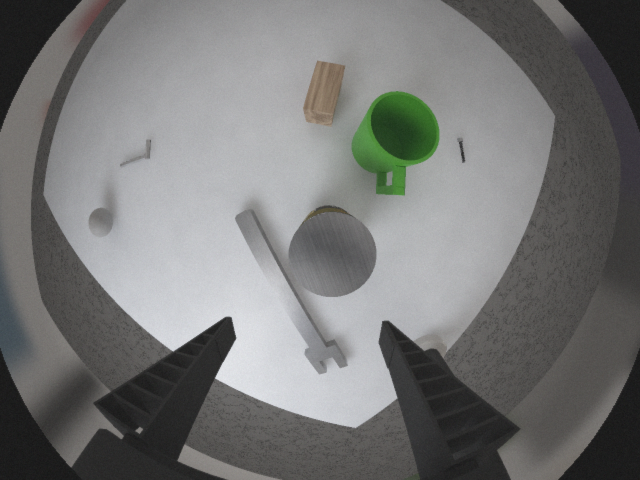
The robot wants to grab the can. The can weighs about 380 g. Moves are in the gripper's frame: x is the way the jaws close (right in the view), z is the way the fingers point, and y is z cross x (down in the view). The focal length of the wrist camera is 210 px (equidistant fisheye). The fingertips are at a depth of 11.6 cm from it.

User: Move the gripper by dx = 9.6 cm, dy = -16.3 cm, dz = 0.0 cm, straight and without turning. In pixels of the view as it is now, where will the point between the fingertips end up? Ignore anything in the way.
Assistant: (462, 74)

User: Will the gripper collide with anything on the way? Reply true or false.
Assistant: false
